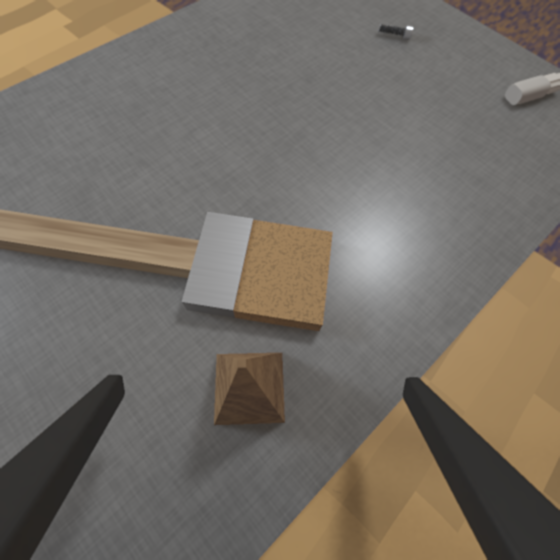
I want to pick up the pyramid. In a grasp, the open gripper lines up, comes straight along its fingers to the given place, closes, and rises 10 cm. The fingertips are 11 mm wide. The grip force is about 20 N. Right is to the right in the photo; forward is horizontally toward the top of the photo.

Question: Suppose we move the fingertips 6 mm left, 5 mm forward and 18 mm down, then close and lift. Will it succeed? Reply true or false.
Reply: true

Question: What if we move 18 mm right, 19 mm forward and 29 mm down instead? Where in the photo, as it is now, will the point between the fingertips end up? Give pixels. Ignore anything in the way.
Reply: [303, 352]

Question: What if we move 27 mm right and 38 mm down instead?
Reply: [321, 396]

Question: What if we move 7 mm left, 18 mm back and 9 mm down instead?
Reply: [247, 437]

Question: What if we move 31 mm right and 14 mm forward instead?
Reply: [343, 348]

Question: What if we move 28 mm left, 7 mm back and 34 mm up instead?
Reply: [164, 396]

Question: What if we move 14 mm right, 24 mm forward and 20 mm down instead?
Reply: [297, 337]

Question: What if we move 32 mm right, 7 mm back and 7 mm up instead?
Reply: [356, 403]
